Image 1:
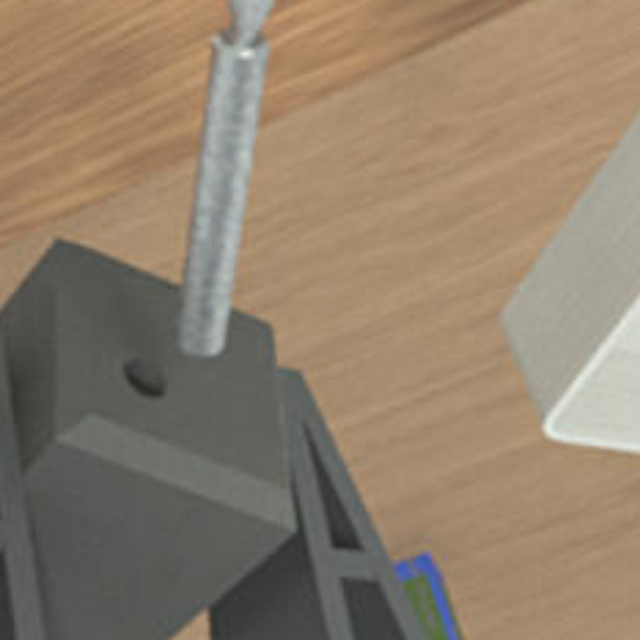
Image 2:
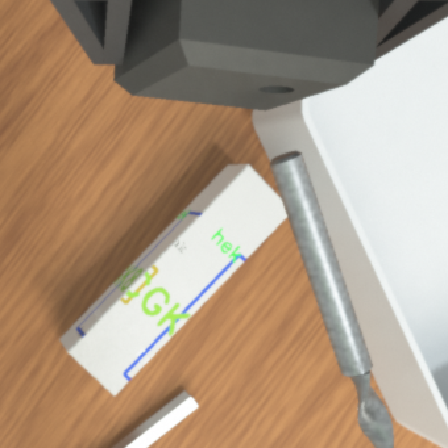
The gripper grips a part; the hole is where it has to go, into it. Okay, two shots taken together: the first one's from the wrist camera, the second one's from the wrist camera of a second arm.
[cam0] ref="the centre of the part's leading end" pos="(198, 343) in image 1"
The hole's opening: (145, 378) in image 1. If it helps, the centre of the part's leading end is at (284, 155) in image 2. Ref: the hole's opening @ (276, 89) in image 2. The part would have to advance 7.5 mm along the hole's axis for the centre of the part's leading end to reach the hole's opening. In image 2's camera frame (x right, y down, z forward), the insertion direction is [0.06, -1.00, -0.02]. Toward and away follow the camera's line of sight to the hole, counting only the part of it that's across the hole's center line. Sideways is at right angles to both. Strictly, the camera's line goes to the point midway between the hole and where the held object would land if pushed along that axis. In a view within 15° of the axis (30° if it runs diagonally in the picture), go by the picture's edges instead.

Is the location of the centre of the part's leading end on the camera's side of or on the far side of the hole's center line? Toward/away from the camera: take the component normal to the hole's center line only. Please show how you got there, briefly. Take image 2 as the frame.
Image 2: leading end at (284, 155), hole at (276, 89)
Image 1: leading end at (198, 343), hole at (145, 378)
Let g be the gap along the axis, d the offset away from image 2's camera, and s the offset to the right in image 2
s ≈ 1.3 mm
In image 2 it looks 7.0 mm out along the axis: 0.98 g + 0.2 d = 7.0
In image 1 it looks 1.1 mm across the axis (right is positive): -0.86 d - 0.51 s = 1.1
Solving: g = 7.6 mm, d = -2.1 mm
=> Camera's side

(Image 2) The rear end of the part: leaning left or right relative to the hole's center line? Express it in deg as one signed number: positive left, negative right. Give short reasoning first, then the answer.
Leading end at (284, 155)
30 mm back along its center line: (366, 397)
If it were straight, that would be at (265, 430)
The difference has a component of 103.4 px right
At about 9.31 px/mm, that's 103.4 / 9.31 = 11.1 mm
Its rear end leans asin(11.1 / 30) = 22° that way, so its leading end points left
=> -22

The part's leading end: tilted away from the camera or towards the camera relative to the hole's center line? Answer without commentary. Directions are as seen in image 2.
Towards

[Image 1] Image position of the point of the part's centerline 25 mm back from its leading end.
(239, 57)

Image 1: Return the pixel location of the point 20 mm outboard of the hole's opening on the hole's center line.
(298, 214)

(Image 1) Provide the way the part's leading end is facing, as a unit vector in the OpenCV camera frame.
[0.00, 0.74, 0.67]

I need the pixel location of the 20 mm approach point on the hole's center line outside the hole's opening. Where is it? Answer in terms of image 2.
(264, 269)

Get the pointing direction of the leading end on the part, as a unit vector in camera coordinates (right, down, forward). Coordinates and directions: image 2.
[-0.37, -0.91, -0.20]

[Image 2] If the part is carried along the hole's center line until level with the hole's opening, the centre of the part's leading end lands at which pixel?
(289, 86)

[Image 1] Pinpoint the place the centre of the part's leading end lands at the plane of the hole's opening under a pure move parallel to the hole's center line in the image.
(144, 400)
